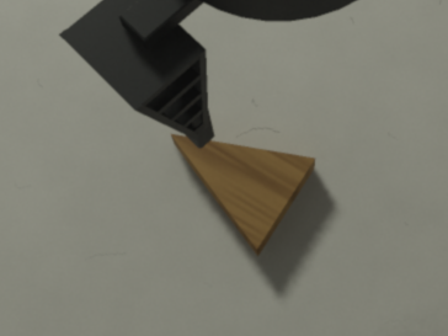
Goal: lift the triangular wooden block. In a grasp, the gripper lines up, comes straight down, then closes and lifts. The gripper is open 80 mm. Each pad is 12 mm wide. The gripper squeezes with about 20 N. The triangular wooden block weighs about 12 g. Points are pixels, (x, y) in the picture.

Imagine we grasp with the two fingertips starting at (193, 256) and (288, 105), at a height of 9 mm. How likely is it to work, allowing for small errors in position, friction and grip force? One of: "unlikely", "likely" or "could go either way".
likely
